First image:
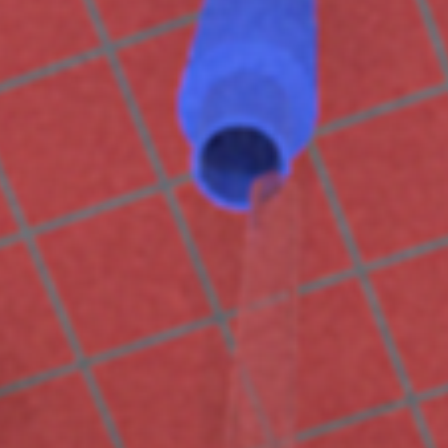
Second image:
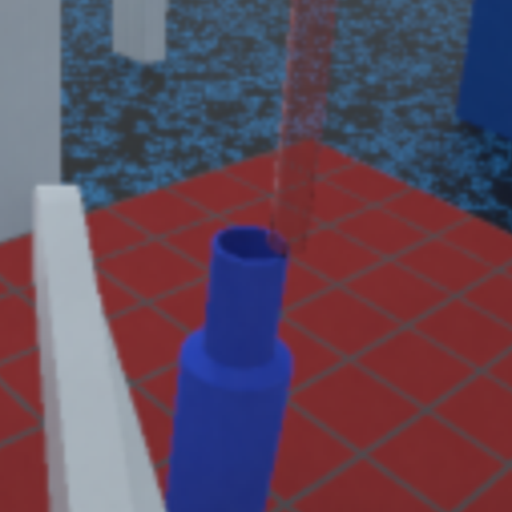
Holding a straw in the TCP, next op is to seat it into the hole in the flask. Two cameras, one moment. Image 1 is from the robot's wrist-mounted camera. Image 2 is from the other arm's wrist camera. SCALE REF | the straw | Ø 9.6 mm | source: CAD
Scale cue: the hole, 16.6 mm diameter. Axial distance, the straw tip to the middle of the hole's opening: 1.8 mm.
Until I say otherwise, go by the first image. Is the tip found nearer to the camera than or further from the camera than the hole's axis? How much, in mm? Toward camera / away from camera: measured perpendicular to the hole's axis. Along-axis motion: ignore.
Further, 5.3 mm

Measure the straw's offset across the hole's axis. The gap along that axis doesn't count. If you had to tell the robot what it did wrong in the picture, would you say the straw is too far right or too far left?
I'd say it's too far right.
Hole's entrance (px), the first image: (240, 164)
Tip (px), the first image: (275, 196)
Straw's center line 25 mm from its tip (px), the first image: (271, 249)
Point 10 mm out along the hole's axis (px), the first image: (238, 183)
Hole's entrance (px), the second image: (251, 243)
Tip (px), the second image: (287, 245)
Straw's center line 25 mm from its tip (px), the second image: (299, 150)
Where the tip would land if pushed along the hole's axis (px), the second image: (286, 251)
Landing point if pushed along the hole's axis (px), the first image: (275, 192)
